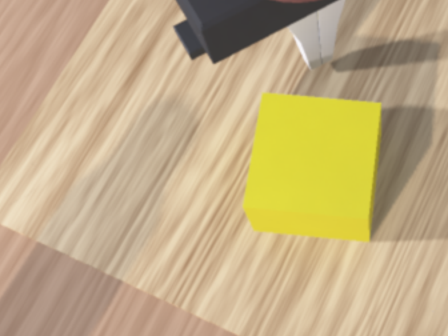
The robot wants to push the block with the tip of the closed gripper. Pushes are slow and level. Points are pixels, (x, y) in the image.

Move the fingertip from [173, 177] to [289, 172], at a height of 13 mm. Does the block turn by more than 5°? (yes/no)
no

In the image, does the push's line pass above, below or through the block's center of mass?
Through it

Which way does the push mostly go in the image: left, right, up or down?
right
